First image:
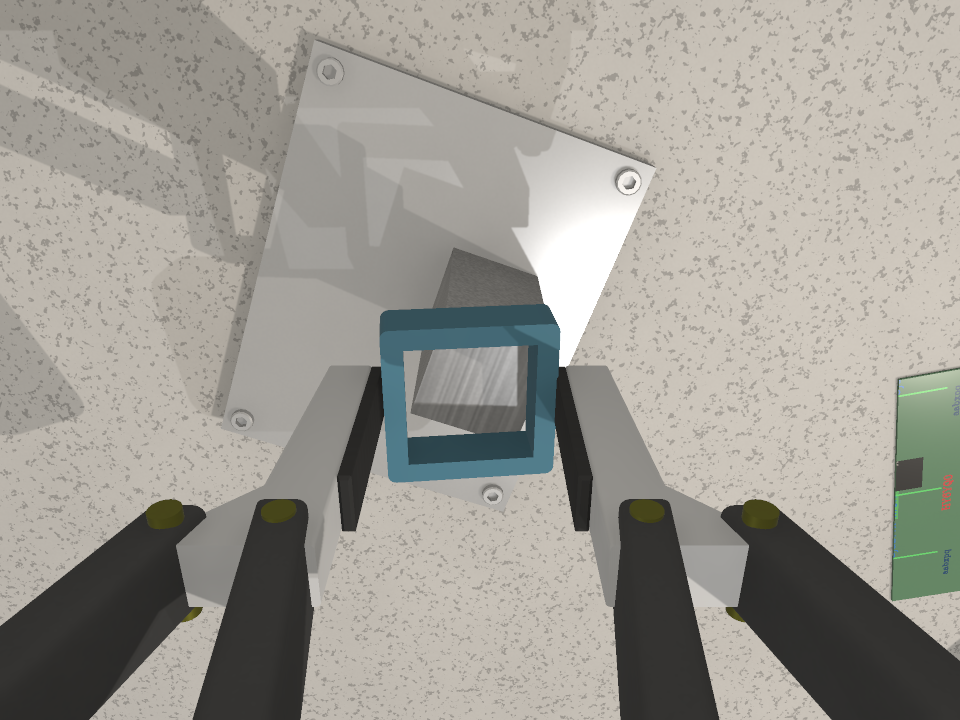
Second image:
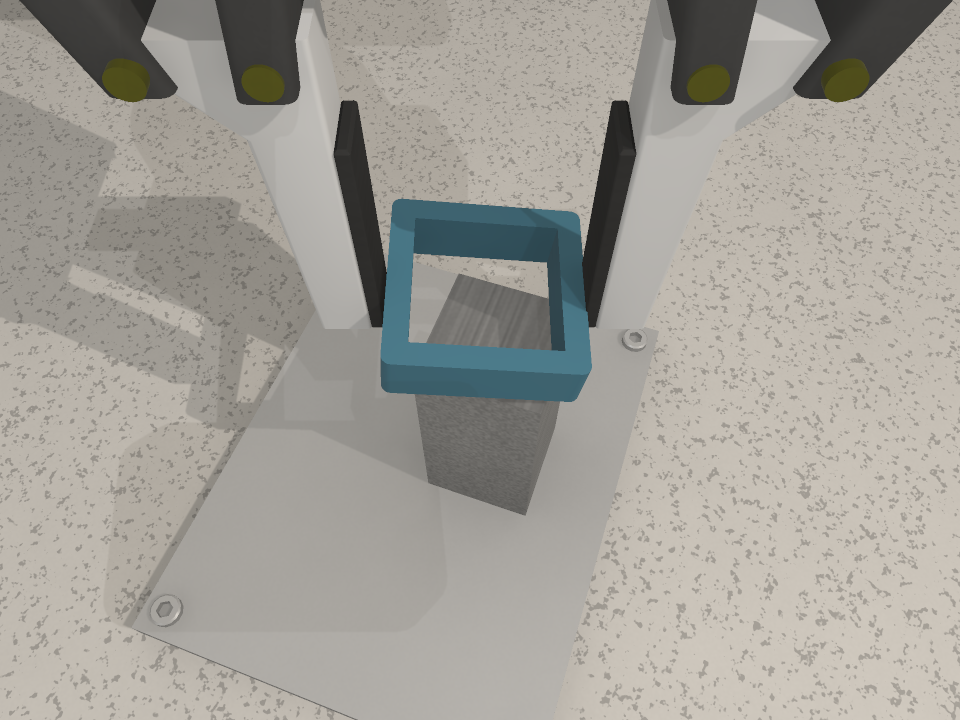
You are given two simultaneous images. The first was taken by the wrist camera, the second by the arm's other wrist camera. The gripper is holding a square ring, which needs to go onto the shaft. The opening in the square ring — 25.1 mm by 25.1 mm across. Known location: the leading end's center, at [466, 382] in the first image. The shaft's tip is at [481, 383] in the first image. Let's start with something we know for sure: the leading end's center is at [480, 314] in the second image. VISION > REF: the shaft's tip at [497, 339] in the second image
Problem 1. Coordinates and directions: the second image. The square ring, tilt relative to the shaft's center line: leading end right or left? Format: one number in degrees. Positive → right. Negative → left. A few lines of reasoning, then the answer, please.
Leading end at [480, 314]
10 mm back along its center line: [487, 282]
If it were straight, that would be at [480, 279]
The difference has a component of 6.5 px right
At about 5.99 px/mm, that's 6.5 / 5.99 = 1.1 mm
Its tail end leans asin(1.1 / 10) = 6° that way, so its leading end points left
Answer: -6
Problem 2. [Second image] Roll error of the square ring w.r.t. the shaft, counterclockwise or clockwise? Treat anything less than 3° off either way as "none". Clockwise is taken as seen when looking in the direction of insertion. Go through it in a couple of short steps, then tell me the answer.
Across its leading end, its midline runs from [386, 308] to [572, 320]
Matched to the shaft, that would run from [394, 283] to [569, 346]
So it's rolled about 20° counterclockwise
Answer: counterclockwise
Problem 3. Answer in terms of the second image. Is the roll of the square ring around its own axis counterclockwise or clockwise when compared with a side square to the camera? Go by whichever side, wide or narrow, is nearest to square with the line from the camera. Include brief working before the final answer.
Across its leading end, its midline runs from [386, 308] to [572, 320]
Square to the camera, that would run from [388, 295] to [572, 333]
So it's rolled about 9° counterclockwise
Answer: counterclockwise
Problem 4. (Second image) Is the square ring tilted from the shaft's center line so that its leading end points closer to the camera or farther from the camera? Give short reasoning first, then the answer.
Leading end at [480, 314]
10 mm back along its center line: [487, 282]
If it were straight, that would be at [480, 279]
The difference has a component of 1.8 px closer to the camera
At about 4.75 px/mm, that's 1.8 / 4.75 = 0.4 mm
Its tail end leans asin(0.4 / 10) = 2° that way, so its leading end points farther from the camera
Answer: farther
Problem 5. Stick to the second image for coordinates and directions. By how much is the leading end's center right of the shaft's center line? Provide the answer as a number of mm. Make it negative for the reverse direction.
-3.1
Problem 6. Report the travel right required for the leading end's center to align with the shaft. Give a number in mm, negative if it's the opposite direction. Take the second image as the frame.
+3.1
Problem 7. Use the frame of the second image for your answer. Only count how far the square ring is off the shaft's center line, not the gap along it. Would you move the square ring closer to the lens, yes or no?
Yes
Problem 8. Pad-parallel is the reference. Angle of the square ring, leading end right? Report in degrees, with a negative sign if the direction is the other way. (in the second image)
-6
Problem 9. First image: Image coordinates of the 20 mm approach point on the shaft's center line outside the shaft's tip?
[481, 430]
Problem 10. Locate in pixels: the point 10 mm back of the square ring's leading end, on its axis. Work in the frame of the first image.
[471, 406]
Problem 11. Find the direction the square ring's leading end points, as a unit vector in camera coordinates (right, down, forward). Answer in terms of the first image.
[-0.11, -0.45, 0.89]
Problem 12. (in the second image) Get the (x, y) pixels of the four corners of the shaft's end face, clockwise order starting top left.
[458, 273], [578, 307], [540, 414], [411, 373]
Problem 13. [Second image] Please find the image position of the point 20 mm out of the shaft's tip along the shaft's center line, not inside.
[499, 270]
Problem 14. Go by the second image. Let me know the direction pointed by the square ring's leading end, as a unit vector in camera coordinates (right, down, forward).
[-0.11, 0.49, 0.87]
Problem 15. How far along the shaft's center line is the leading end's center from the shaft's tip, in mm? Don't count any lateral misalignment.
4.4 mm
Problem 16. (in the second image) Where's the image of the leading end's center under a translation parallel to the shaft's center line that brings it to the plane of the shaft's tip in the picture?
[480, 328]
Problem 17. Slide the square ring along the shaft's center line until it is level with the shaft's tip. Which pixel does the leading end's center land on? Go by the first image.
[466, 372]
